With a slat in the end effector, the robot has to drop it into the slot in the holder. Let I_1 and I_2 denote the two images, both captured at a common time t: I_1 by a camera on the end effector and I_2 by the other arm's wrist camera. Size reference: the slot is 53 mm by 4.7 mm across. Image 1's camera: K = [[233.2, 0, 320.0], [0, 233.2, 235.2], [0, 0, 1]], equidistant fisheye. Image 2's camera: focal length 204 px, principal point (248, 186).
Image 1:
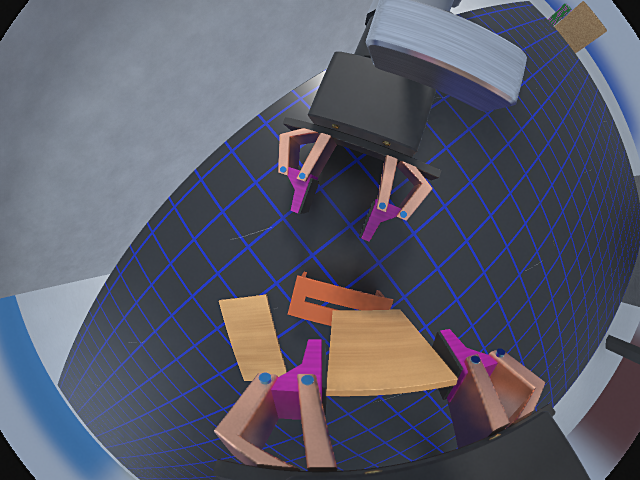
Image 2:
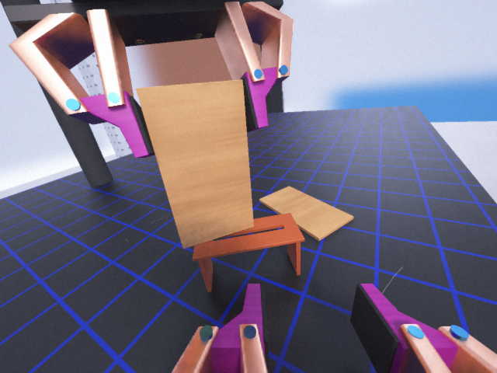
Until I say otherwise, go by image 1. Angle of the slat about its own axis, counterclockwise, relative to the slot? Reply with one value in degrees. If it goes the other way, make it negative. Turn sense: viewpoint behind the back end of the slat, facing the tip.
+14.9
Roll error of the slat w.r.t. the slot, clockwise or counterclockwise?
Counterclockwise
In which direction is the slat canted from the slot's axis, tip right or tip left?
Right
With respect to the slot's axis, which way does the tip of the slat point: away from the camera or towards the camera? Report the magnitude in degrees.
Away, 2.5°
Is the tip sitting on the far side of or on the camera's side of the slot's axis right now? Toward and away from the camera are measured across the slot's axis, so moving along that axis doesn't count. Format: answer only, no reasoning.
Far side
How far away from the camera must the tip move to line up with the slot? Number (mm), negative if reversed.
-8.4
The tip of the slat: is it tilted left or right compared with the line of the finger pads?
Right
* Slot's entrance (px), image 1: (338, 307)
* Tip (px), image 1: (366, 312)
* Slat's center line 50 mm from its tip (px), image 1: (377, 340)
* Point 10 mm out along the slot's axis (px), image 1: (339, 312)
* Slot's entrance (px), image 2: (248, 232)
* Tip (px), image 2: (219, 235)
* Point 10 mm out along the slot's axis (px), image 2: (247, 221)
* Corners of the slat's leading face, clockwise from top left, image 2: (182, 246), (252, 224), (253, 226), (183, 249)
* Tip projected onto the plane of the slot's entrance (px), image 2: (220, 240)
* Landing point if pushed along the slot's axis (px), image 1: (365, 310)
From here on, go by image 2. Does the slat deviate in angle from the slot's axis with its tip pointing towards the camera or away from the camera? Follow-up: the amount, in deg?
Away, 1.5°
